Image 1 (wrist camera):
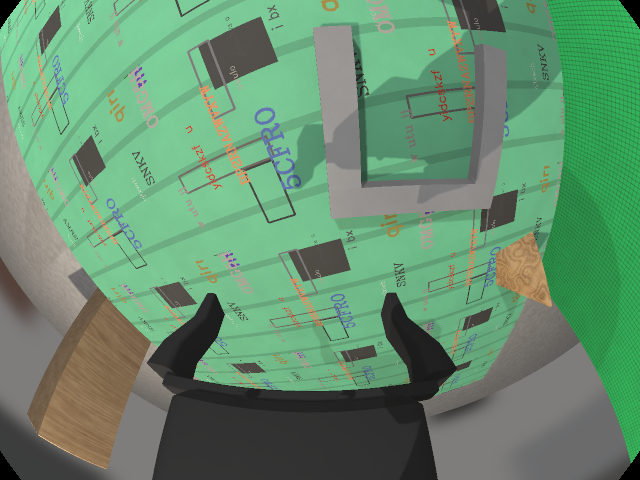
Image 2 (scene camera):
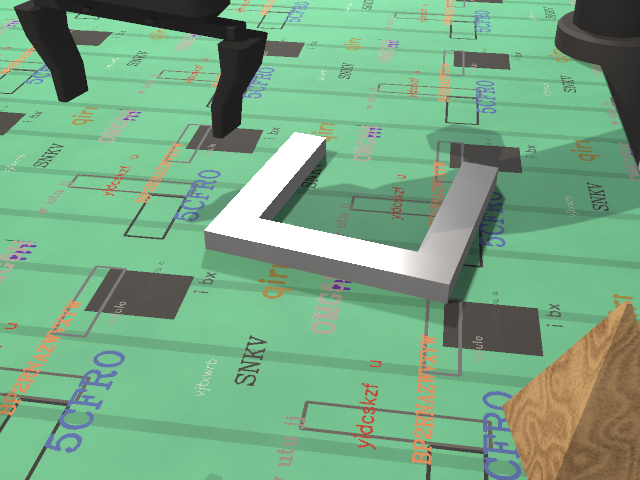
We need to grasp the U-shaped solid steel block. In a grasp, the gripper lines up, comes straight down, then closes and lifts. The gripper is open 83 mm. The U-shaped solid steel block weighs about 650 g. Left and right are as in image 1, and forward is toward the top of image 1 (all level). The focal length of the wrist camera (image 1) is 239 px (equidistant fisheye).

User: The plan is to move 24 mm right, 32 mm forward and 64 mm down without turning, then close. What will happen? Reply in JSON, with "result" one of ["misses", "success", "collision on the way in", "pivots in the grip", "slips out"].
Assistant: {"result": "misses"}
